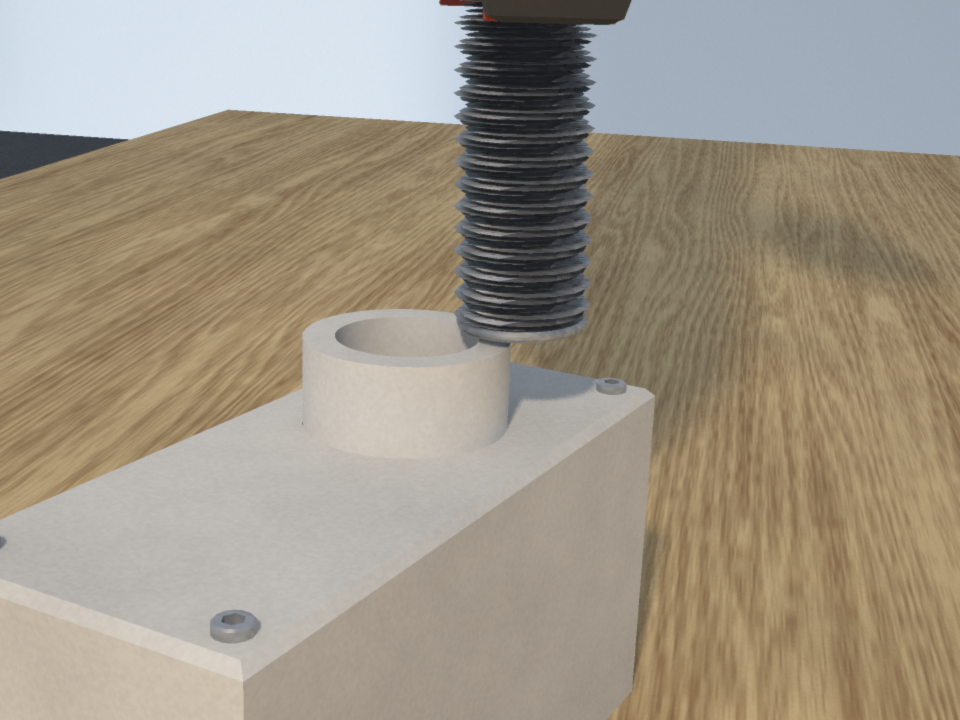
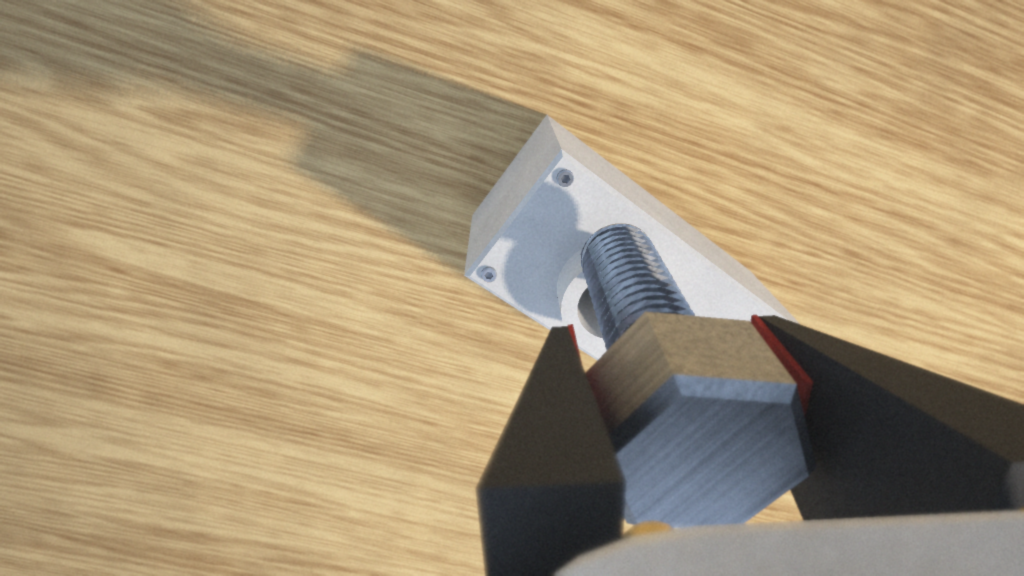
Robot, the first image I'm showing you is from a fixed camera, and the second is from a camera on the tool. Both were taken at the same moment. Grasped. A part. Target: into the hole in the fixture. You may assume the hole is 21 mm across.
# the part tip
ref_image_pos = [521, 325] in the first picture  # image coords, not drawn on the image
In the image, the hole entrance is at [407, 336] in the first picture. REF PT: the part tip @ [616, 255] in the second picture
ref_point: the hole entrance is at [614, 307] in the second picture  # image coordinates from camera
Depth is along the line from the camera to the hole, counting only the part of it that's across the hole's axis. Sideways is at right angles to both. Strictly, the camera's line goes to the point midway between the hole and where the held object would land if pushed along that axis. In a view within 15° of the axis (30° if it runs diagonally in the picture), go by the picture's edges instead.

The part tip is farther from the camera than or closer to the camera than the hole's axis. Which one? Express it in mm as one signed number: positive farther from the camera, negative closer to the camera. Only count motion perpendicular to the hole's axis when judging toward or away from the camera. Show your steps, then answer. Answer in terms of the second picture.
The second picture: leading end at [616, 255], hole at [614, 307]
The first picture: leading end at [521, 325], hole at [407, 336]
Let g be the gap along the axis, d the offset away from the second picture's camera, and s the offset to the right in the second picture
s ≈ 6.2 mm
In the second picture it looks -13.0 mm out along the axis: 0.52 g + 0.86 d - 0.03 s = -13.0
In the first picture it looks 1.9 mm out along the axis: 0.96 g - 0.14 d - 0.24 s = 1.9
Solving: g = 1.2 mm, d = -15.7 mm
So: -15.7
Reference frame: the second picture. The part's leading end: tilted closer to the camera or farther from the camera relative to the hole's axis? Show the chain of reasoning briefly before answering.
If it were straight, the part would be seen about 26° from end-on
It's seen about 28° from end-on
Its back end leans 28 - 26 = 2° farther from the camera, so its leading end points closer to the camera
So: Closer
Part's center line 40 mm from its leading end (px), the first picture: [525, 48]
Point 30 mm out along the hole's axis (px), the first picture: [412, 128]
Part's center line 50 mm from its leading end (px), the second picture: [666, 369]
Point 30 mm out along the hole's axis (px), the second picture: [637, 369]
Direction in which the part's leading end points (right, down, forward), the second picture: [-0.02, -0.47, 0.88]
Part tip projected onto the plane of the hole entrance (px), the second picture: [615, 253]
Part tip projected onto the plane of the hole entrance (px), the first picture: [521, 334]
